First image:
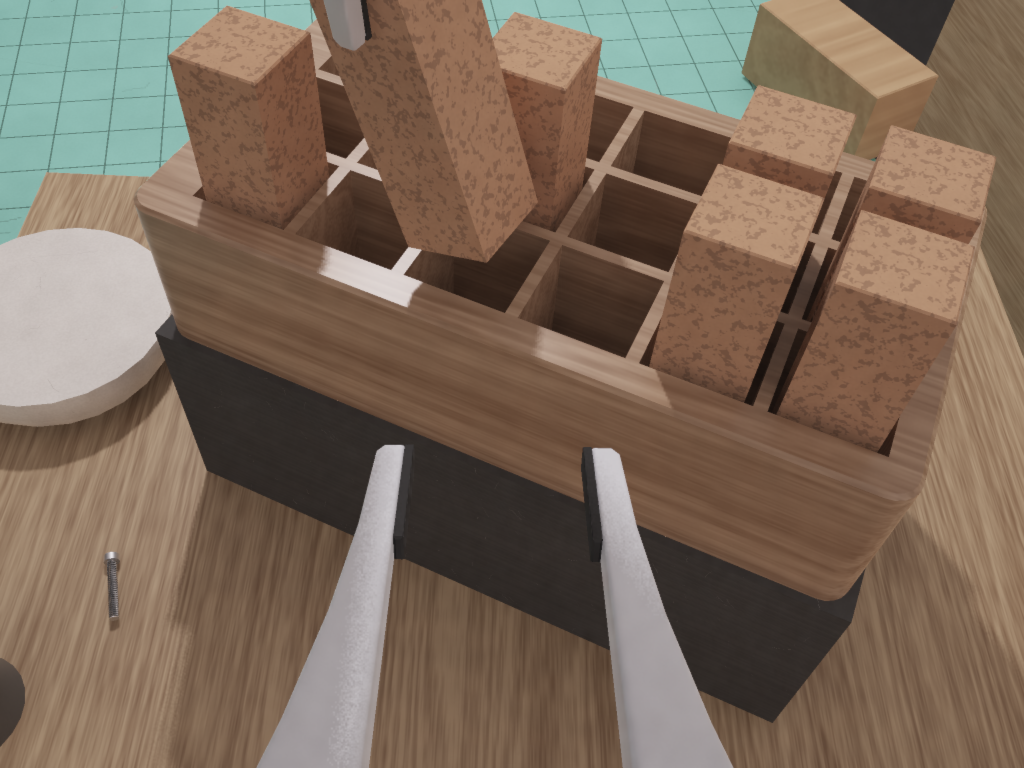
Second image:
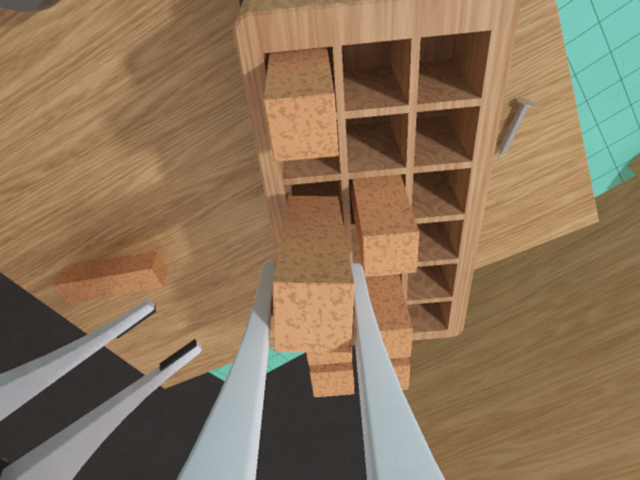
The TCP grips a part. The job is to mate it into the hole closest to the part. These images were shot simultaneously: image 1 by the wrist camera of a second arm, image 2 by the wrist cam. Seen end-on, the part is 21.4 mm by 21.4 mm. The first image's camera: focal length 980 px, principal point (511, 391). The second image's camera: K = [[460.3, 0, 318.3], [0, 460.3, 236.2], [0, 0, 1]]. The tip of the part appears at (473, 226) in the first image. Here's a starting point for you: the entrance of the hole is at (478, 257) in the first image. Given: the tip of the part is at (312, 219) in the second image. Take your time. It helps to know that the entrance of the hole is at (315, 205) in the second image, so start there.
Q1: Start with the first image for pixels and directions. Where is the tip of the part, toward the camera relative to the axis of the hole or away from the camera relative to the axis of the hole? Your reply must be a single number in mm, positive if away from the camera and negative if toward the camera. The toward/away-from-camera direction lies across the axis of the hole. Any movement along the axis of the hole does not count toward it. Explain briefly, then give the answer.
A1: The first image: tip at (473, 226), hole at (478, 257)
The second image: tip at (312, 219), hole at (315, 205)
Let g be the gap along the axis, d the offset away from the first image's camera, and s the offset to the right in the first image
s ≈ -1.2 mm
In the first image it looks 6.8 mm out along the axis: 0.7 g + 0.71 d = 6.8
In the second image it looks 5.8 mm out along the axis: 0.58 g - 0.38 d + 0.72 s = 5.8
Solving: g = 10.8 mm, d = -1.1 mm
Answer: -1.1

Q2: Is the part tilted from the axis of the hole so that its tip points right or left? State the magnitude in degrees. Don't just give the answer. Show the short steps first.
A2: Tip at (473, 226)
30 mm back along its center line: (433, 106)
If it were straight, that would be at (476, 114)
The difference has a component of 43.5 px left
At about 5.03 px/mm, that's 43.5 / 5.03 = 8.6 mm
Its tail end leans asin(8.6 / 30) = 17° that way, so its tip points right
Answer: right, 17°

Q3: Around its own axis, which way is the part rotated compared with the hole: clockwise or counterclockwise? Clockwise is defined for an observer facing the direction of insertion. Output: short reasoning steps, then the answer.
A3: Across its tip, its midline runs from (437, 219) to (511, 233)
Matched to the hole, that would run from (434, 223) to (514, 229)
So it's rolled about 7° clockwise
Answer: clockwise

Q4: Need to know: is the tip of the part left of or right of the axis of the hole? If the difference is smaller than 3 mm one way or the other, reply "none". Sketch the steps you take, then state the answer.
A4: Tip at (473, 226), hole at (478, 257)
Gap along the axis ≈ 10.8 mm
Pushed straight in, it lands at (473, 260)
Its miss has a component of 5.0 px left
Scale that way ≈ 4.33 px/mm
Offset = 5.0 / 4.33 = 1.2 mm
Answer: none

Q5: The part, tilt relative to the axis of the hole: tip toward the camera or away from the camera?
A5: toward

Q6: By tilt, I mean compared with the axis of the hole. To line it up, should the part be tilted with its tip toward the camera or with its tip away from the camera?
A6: Tilt it 8° with its tip away from the camera.
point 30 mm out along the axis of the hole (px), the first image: (480, 154)
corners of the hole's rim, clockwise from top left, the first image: (453, 206), (550, 240), (504, 313), (403, 274)
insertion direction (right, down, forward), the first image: [-0.05, 0.60, 0.80]
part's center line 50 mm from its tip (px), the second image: (312, 266)
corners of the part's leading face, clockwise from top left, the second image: (289, 196), (336, 197), (335, 241), (289, 240)
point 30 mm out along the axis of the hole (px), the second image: (317, 248)
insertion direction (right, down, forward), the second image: [-0.04, -0.63, 0.77]
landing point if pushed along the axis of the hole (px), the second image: (311, 205)

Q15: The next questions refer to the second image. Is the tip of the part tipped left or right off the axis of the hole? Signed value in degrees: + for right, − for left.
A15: 1

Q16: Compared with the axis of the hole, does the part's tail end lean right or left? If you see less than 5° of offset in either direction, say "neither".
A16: neither
